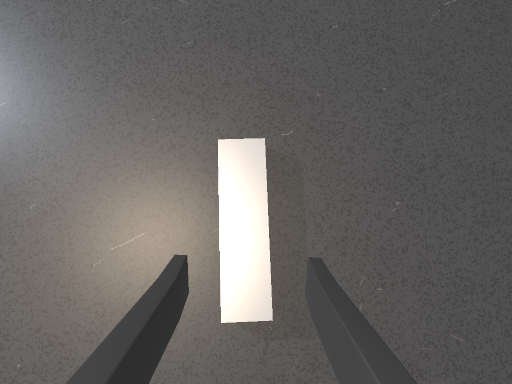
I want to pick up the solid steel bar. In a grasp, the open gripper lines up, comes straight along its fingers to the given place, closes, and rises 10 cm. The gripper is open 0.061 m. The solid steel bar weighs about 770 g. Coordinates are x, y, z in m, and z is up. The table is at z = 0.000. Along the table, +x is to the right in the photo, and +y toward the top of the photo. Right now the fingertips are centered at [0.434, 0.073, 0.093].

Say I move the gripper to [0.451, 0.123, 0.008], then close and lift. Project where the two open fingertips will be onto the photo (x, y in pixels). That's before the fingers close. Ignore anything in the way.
[231, 198] and [304, 200]

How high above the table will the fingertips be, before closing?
0.008 m

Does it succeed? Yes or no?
No

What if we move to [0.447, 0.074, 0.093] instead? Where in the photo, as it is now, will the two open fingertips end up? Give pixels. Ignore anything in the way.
[213, 271] and [330, 273]

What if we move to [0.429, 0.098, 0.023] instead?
[201, 228] and [281, 229]
